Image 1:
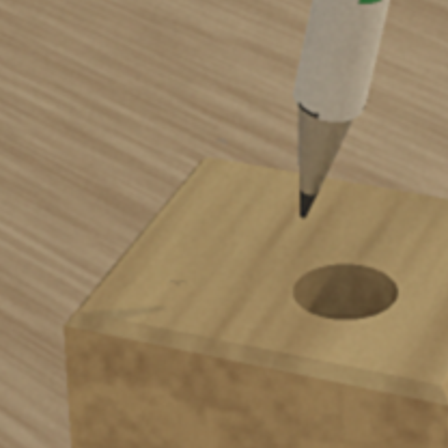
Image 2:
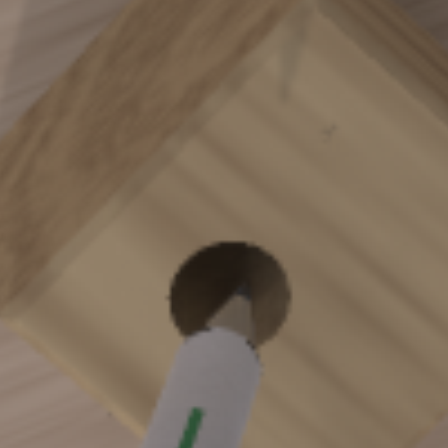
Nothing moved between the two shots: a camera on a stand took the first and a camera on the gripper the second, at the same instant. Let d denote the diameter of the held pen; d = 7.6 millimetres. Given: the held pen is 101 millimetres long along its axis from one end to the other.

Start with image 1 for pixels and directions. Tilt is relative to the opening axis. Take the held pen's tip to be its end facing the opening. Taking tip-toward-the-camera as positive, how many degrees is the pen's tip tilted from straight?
-11 degrees

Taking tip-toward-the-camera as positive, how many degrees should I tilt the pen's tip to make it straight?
11 degrees

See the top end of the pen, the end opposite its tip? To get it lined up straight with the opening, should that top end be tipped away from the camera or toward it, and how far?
Away from the camera, 11 degrees.

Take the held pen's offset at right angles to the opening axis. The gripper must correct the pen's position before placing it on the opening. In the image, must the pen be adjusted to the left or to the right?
To the right

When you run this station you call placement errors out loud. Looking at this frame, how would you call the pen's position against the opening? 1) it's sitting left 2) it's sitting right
1

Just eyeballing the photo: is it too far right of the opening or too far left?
It's too far left.

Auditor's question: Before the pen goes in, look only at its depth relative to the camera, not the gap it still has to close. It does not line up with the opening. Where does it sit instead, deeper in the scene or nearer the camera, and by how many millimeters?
Nearer the camera, 2 mm

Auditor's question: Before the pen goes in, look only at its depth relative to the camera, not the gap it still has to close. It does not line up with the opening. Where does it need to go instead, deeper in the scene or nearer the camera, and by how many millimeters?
Deeper in the scene, 2 mm

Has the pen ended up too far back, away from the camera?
No

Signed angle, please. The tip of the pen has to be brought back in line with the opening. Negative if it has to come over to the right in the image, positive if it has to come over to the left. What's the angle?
-10°

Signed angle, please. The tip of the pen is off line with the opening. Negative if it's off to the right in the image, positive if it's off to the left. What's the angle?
10°

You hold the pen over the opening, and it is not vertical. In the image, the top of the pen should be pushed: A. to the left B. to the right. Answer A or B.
A
